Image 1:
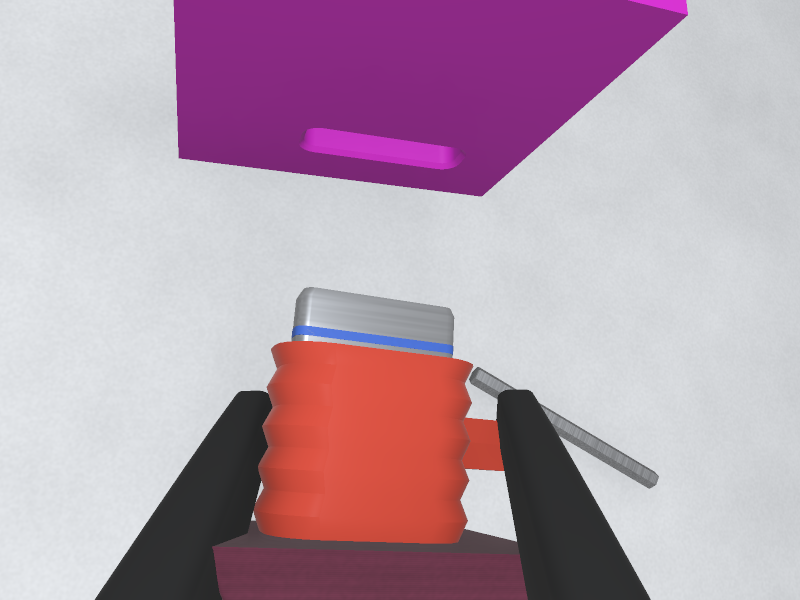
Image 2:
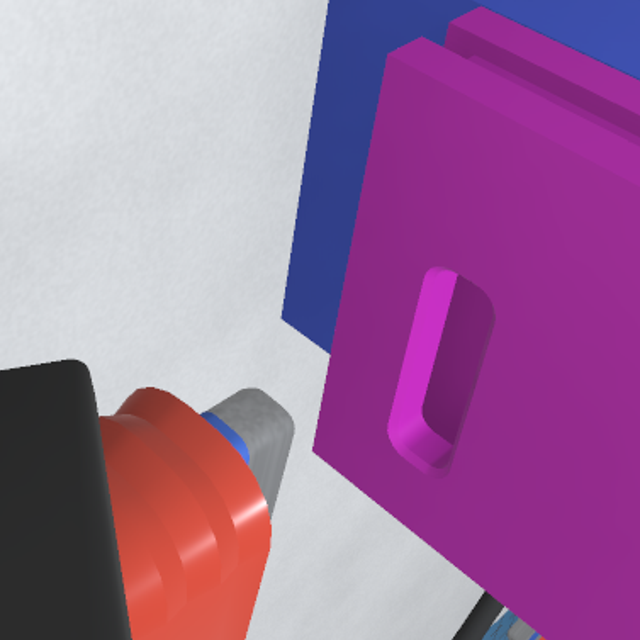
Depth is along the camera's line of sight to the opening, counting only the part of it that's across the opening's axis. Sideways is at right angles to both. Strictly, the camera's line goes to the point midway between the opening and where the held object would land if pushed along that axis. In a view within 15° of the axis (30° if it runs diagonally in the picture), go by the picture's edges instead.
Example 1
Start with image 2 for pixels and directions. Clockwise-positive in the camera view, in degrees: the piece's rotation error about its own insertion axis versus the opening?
2°
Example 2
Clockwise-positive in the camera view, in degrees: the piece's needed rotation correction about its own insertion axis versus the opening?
-2°
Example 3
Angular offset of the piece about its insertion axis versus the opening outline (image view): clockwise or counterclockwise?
clockwise
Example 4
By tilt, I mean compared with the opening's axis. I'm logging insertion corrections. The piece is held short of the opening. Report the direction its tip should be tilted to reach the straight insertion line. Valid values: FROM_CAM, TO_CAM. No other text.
TO_CAM
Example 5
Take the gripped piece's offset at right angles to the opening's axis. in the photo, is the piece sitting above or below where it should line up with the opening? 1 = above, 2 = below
1
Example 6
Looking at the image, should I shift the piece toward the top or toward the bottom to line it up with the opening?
Shift it toward the bottom of the image.
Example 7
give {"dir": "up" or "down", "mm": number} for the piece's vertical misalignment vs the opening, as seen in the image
{"dir": "up", "mm": 2.0}
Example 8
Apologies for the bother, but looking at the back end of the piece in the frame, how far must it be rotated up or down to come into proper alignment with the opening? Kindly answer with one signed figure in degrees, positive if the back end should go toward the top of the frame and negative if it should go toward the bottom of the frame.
-2°
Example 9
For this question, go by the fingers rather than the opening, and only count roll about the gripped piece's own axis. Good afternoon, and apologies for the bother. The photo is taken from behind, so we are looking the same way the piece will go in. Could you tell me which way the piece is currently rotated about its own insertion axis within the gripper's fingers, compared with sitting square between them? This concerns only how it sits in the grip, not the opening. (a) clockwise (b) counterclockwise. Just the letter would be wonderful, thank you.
a
